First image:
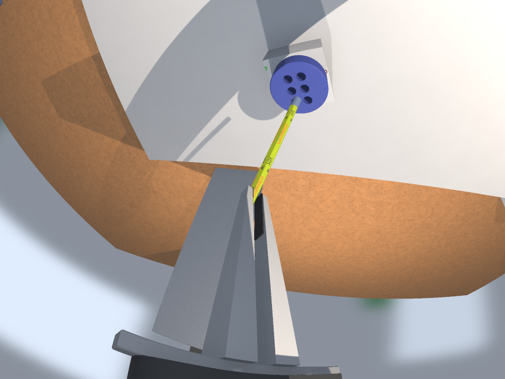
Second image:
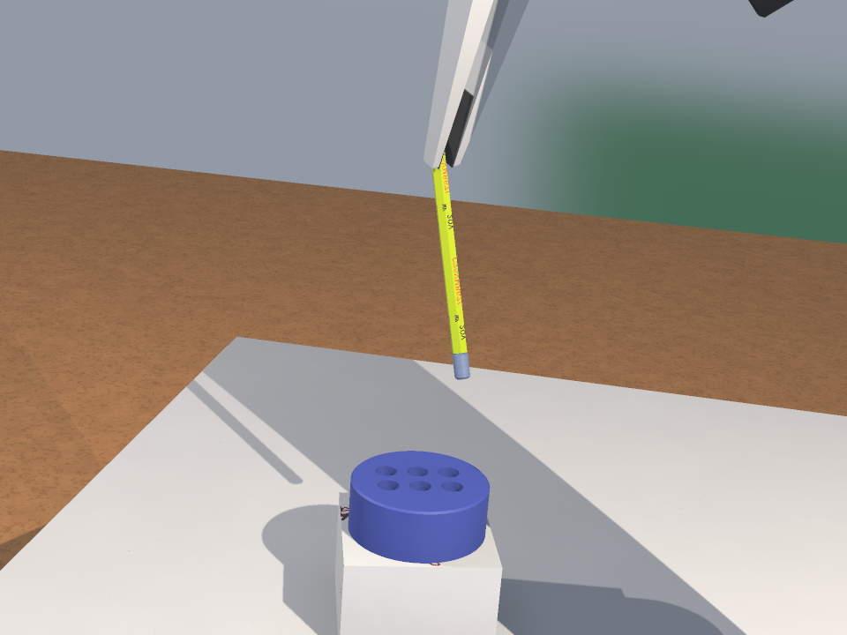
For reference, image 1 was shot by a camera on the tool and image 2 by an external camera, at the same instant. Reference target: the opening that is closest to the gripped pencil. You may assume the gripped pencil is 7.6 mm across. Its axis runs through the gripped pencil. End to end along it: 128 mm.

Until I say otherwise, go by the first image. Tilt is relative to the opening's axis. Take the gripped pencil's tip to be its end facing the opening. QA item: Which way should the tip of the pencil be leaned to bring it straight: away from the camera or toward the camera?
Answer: The tip should be leaned 14.5° away from the camera.
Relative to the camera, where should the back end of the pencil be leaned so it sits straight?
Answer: Toward the camera
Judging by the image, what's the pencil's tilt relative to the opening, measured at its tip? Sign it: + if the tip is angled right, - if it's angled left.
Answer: 11.6°
